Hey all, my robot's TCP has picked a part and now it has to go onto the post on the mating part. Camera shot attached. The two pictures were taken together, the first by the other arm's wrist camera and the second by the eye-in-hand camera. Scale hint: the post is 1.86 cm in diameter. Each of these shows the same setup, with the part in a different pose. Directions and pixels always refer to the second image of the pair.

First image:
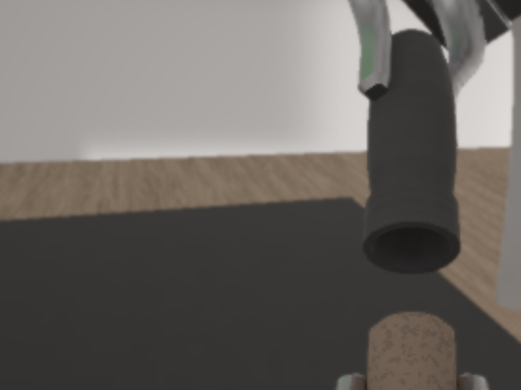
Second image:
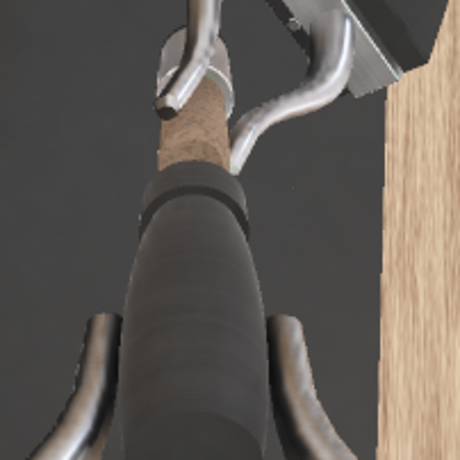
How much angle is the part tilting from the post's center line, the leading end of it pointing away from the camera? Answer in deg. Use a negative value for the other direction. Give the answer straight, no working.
0

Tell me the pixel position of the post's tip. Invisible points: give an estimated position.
(194, 165)

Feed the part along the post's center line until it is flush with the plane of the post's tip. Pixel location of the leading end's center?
(194, 165)

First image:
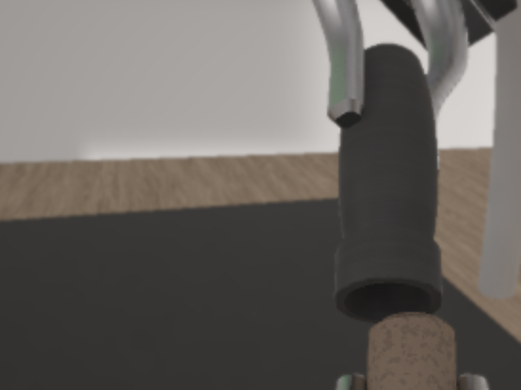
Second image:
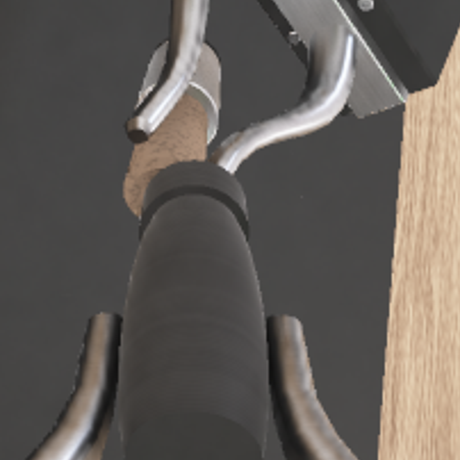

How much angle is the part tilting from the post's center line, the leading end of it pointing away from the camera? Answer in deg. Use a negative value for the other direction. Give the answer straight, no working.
1

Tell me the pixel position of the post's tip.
(162, 196)

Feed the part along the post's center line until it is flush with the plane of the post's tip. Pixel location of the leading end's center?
(194, 198)

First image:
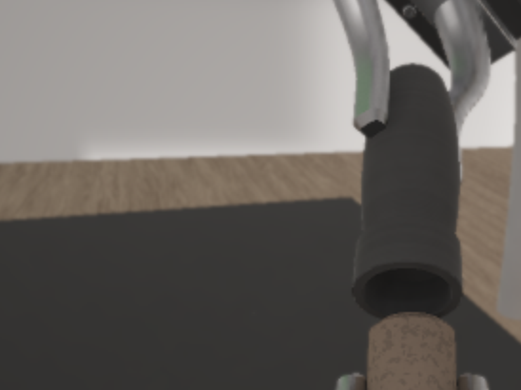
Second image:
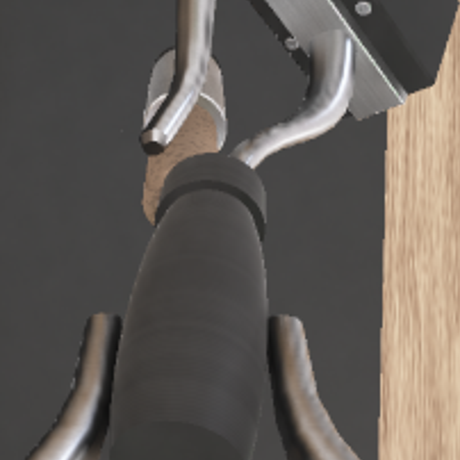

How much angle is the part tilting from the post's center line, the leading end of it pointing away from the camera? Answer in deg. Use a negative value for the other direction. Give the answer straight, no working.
-3

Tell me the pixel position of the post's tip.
(182, 207)

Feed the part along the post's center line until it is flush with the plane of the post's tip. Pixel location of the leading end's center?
(212, 190)
